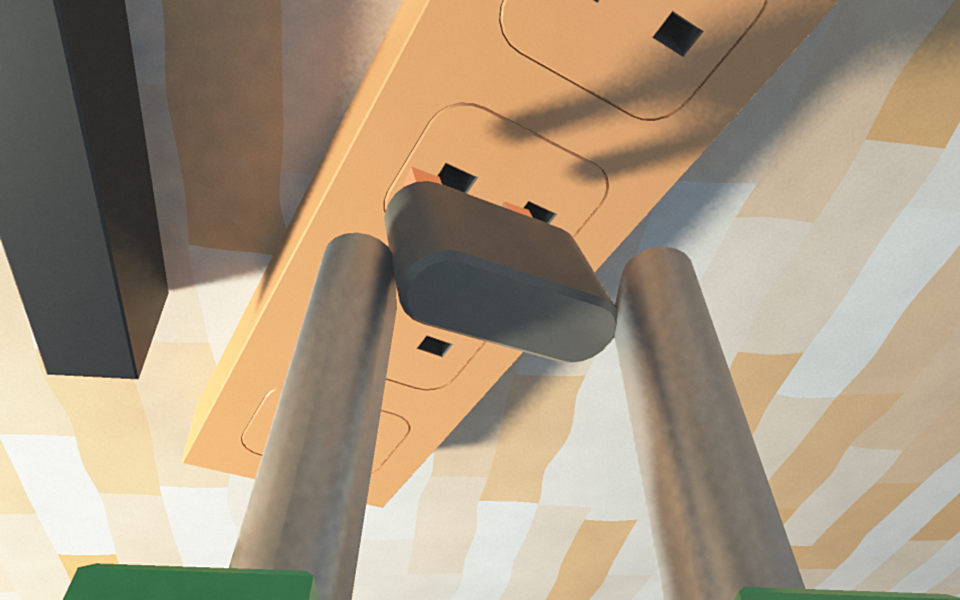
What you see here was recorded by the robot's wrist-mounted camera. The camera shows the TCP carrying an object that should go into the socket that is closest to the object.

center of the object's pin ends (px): (467, 196)
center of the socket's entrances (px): (496, 198)
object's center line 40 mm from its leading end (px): (512, 305)
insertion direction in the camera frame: [-0.08, -0.69, 0.72]
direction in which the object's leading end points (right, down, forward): [-0.20, -0.58, 0.79]
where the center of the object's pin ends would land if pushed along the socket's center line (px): (464, 172)
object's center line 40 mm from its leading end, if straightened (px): (483, 330)

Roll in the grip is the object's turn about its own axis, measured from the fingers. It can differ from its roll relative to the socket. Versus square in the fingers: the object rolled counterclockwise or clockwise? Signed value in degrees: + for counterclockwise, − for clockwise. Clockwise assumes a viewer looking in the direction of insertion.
-24

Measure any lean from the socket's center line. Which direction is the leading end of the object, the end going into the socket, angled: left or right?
left

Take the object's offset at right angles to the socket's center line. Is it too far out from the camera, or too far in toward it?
Too far in toward the camera, 8.3 mm.

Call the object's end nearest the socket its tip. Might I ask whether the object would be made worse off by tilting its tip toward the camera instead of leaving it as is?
No

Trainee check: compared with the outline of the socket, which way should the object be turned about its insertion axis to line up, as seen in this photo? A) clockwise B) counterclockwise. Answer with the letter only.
A

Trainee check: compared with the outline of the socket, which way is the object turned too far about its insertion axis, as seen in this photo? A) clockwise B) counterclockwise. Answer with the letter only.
B
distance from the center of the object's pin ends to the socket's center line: 10.4 mm
